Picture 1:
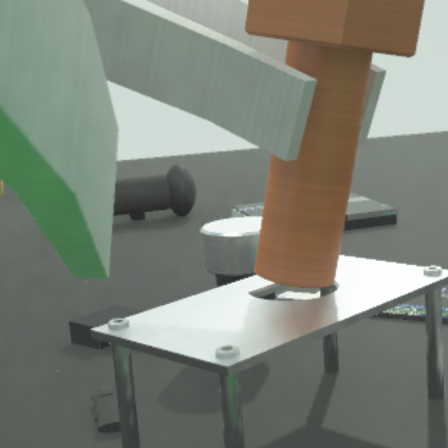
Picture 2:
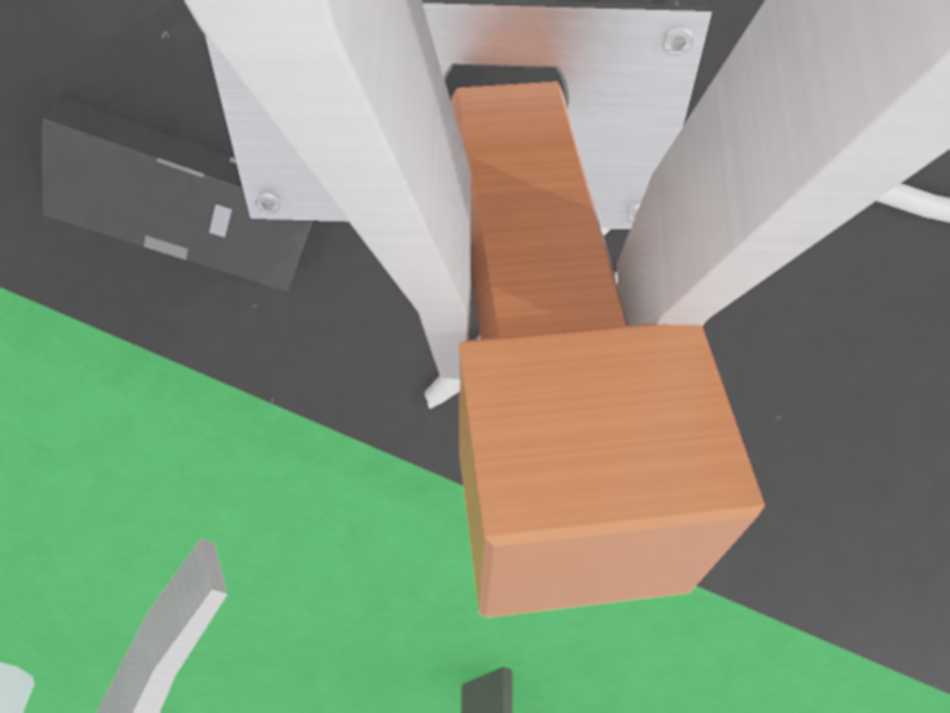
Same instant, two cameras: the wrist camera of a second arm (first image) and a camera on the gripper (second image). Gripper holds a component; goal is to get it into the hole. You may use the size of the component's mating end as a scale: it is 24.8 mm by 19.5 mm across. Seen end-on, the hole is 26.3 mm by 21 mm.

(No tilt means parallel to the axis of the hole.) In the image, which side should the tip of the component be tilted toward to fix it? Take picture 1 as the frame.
Right
